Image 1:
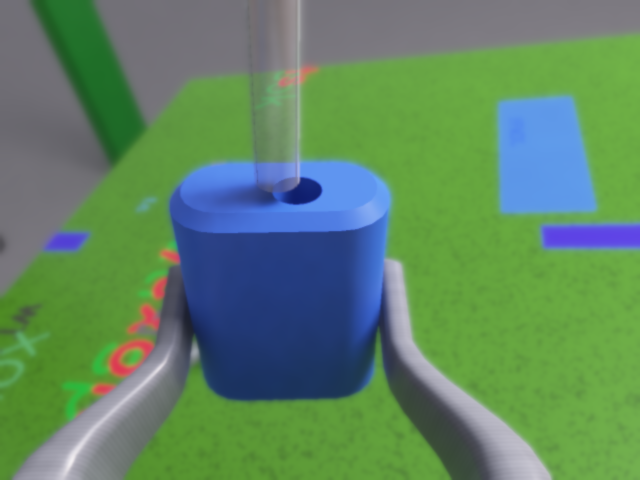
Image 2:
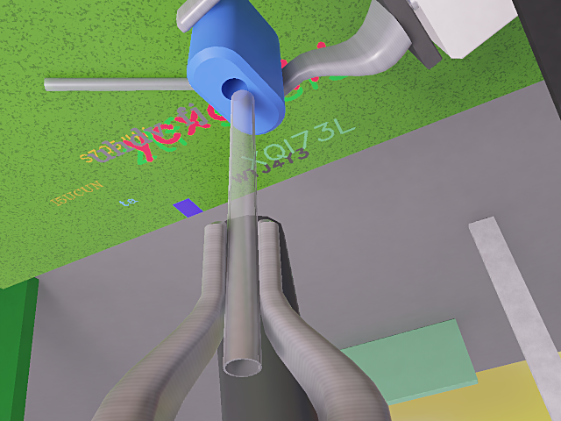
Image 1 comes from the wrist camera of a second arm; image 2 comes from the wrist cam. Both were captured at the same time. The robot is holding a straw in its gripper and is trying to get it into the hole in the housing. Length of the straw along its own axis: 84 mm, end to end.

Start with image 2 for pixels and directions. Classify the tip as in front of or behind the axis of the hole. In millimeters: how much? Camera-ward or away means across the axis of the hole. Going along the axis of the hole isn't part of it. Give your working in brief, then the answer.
Image 2: tip at (242, 100), hole at (234, 89)
Image 1: tip at (277, 179), hole at (297, 190)
Let g be the gap along the axis, d the offset away from image 2's camera, and s the offset to the right in image 2
s ≈ 2.4 mm
In image 2 it looks 2.8 mm out along the axis: 0.56 g + 0.83 d - 0.01 s = 2.8
In image 1 it looks 1.7 mm out along the axis: 0.83 g + 0.38 d - 0.4 s = 1.7
Solving: g = 2.4 mm, d = 1.8 mm
Final answer: 1.8 mm behind
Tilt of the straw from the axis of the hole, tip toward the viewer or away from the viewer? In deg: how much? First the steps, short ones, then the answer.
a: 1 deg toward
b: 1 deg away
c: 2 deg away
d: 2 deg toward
If it were straight, the straw would be seen about 35° from end-on
It's seen about 33° from end-on
Its rear end leans 35 - 33 = 2° toward the viewer, so its tip points away from the viewer
Final answer: c
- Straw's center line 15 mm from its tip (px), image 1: (274, 86)
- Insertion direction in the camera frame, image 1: [0.00, 0.78, 0.63]
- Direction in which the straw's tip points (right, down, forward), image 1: [-0.03, 0.76, 0.65]
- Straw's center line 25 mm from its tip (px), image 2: (242, 154)
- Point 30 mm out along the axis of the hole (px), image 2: (233, 158)
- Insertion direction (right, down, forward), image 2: [-0.05, -0.74, 0.68]
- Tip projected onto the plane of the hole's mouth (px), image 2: (242, 95)
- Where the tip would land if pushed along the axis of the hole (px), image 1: (277, 192)
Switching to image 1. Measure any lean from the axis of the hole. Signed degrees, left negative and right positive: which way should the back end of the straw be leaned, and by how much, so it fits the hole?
-2°
